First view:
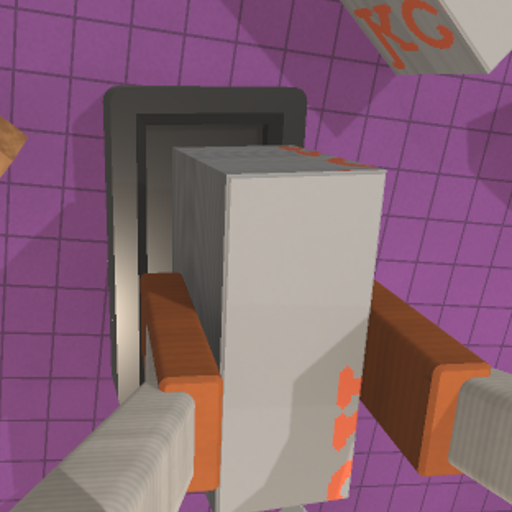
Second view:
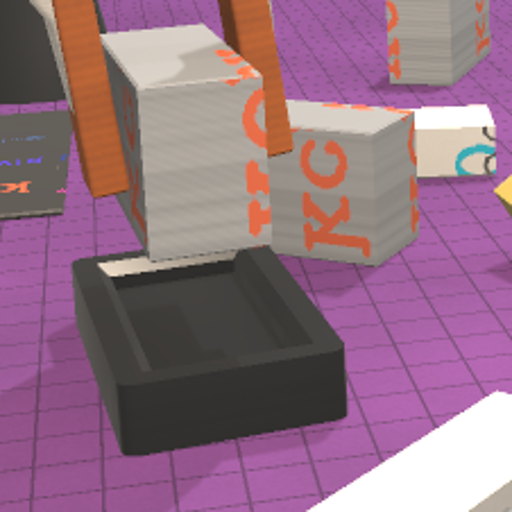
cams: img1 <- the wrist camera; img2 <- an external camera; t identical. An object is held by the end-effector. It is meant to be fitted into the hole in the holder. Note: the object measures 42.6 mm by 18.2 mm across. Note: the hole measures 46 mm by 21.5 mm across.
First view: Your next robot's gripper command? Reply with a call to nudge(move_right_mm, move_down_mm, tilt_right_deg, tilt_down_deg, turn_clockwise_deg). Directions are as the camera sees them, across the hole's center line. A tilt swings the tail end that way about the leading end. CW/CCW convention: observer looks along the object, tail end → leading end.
nudge(1.0, -0.1, 0, 0, 0)
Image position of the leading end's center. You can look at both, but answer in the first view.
(228, 285)
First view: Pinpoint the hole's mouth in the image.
(208, 258)
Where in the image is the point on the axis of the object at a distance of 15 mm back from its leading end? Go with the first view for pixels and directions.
(261, 321)
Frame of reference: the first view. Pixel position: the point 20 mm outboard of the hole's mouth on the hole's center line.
(245, 295)
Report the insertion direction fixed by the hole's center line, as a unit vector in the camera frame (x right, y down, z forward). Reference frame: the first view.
[-0.22, -0.31, 0.92]
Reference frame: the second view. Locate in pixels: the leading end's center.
(185, 214)
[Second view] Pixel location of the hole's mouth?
(197, 300)
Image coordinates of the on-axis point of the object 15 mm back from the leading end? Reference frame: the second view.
(178, 122)
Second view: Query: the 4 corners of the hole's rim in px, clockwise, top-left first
(109, 265), (232, 247), (298, 340), (153, 364)
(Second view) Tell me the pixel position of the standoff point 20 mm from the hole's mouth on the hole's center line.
(188, 180)
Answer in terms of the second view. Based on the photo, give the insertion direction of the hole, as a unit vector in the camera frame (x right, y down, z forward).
[0.04, 0.98, 0.19]
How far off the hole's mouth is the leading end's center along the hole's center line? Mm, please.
14.7 mm
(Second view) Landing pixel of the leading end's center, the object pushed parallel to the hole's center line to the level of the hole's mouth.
(191, 301)
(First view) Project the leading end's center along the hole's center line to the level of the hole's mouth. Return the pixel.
(203, 259)
